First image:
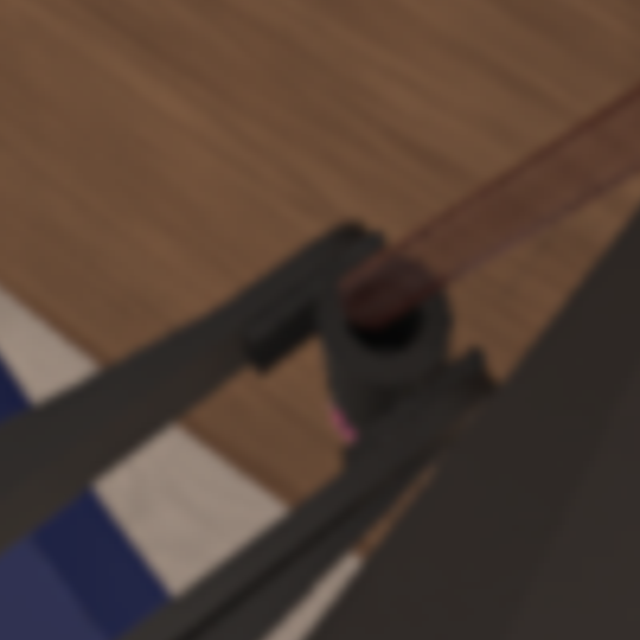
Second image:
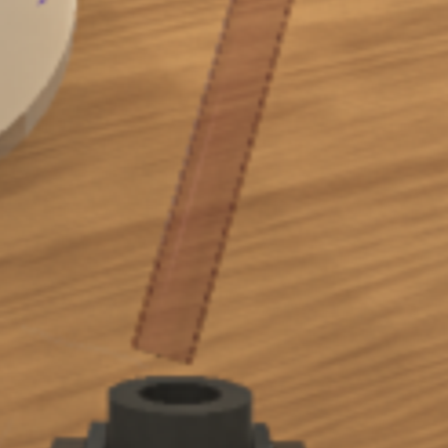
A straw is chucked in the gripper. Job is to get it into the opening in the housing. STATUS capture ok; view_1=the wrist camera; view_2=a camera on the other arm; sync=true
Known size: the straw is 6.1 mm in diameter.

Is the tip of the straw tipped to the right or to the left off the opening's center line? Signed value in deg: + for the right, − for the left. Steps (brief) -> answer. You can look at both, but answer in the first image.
Tip at (366, 297)
50 mm back along its center line: (572, 171)
If it were straight, that would be at (354, 136)
The difference has a component of 219.9 px to the right
At about 12.06 px/mm, that's 219.9 / 12.06 = 18.2 mm
Its back end leans asin(18.2 / 50) = 21° that way, so its tip points to the left
So: -21
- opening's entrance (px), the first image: (384, 316)
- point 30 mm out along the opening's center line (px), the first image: (380, 232)
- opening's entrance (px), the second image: (180, 393)
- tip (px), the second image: (161, 356)
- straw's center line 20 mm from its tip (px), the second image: (217, 158)
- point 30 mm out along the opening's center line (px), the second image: (185, 82)
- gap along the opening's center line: 3.9 mm
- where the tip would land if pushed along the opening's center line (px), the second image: (160, 395)
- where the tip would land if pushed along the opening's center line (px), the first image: (367, 307)
